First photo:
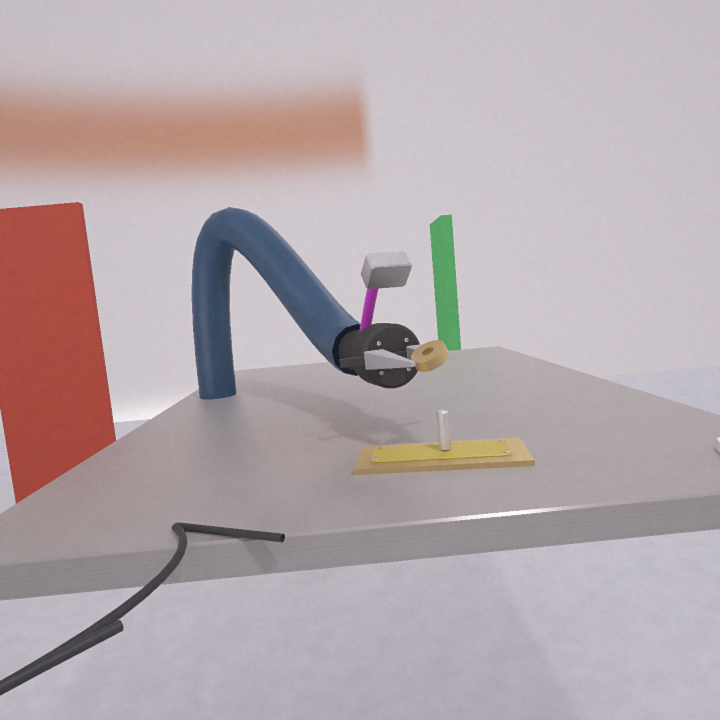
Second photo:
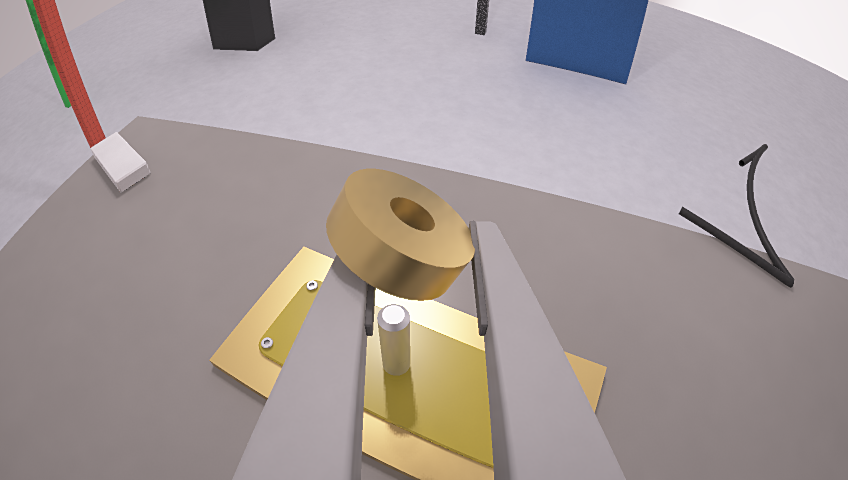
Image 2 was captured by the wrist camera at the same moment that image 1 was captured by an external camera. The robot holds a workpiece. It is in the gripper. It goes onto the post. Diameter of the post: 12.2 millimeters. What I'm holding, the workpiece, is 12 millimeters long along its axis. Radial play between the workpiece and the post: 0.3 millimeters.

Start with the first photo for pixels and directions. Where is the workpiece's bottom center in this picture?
(432, 360)
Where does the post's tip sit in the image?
(442, 410)
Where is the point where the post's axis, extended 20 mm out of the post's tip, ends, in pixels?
(441, 390)
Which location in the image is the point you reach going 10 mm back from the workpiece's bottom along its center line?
(428, 352)
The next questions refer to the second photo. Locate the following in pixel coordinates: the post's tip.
(393, 314)
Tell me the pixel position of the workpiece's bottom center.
(390, 247)
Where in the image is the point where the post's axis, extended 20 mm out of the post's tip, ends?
(391, 281)
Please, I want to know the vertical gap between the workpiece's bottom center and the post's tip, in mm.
49.6 mm
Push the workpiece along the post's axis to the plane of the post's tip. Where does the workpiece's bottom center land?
(395, 342)
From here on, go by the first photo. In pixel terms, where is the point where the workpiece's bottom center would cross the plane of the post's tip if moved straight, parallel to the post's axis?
(436, 408)
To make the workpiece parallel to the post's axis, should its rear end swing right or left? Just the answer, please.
Right
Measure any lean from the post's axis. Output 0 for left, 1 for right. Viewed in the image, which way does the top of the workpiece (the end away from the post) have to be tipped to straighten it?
1
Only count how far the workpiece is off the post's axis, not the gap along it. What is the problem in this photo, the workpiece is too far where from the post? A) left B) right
A
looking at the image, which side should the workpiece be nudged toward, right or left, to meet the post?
right
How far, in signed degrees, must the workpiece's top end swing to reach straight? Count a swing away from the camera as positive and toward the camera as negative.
+24°
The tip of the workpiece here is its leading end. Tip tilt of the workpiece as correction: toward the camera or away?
As correction, the tip should be tilted 24° toward the camera.
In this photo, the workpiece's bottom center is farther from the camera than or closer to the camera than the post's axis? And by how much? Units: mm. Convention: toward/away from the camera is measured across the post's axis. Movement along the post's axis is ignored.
Farther, 9.8 mm
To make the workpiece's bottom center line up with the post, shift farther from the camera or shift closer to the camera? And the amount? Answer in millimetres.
Closer, 9.8 mm
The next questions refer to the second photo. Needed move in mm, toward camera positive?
-11.7 mm
